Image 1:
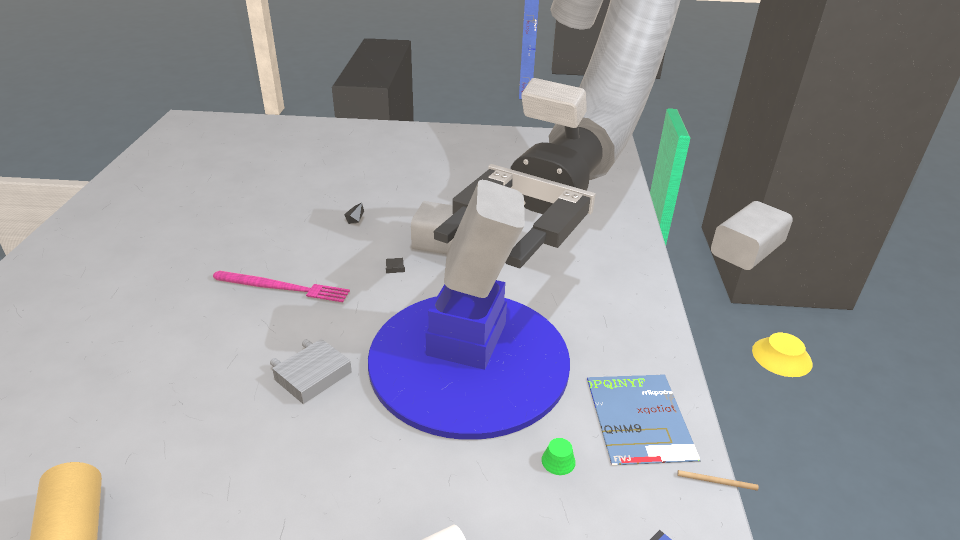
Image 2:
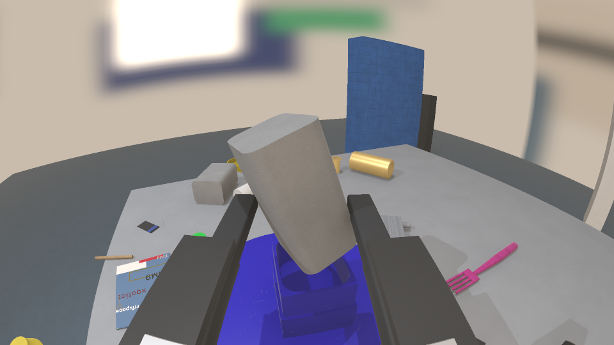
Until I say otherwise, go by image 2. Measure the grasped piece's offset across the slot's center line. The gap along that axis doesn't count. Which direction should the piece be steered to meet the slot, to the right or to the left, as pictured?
It should be steered to the left.
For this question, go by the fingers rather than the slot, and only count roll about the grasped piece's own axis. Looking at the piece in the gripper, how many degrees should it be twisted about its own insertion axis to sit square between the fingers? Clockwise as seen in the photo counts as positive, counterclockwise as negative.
30°
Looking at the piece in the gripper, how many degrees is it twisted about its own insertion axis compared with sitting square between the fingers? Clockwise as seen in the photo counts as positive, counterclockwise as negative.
-30°
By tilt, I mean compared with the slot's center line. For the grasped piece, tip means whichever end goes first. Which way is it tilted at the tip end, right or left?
right
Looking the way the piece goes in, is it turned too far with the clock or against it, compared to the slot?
Against it
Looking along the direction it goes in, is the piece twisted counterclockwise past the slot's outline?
Yes.
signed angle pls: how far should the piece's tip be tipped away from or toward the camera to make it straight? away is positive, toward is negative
-5°
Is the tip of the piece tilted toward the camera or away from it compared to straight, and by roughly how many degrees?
Away from the camera, 5°
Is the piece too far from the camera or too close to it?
Too close to the camera, by 3.3 mm.
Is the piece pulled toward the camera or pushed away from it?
pulled
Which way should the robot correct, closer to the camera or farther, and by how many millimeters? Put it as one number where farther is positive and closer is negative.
+3.3 mm
